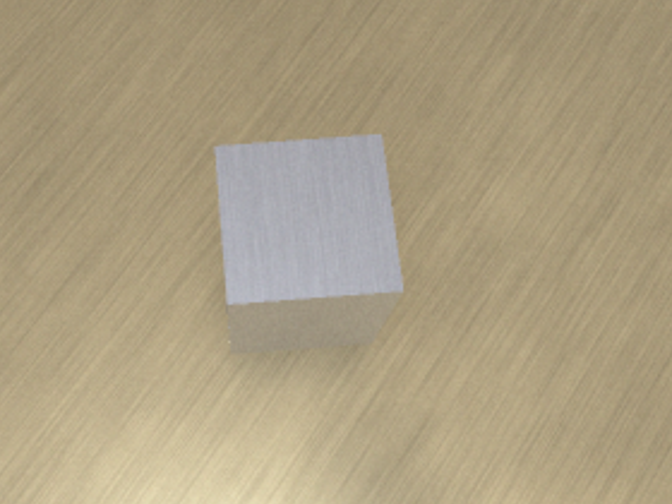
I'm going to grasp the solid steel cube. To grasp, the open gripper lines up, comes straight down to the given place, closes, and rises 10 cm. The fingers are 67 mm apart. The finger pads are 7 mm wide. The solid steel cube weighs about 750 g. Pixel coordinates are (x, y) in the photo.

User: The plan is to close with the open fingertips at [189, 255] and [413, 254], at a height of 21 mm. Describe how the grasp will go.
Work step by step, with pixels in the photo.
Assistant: Way in: clear.
The fingers overlap it by 24 mm from their tips.
Width at the pads: 46 mm
Once gripped, the pads press on it head-on.
Weight: about 750 g
Center of mass: [299, 253], 2 mm horizontally from the middle of where it's gripped
The pads can hold that.
Answer: It's held firmly, and lifts cleanly.
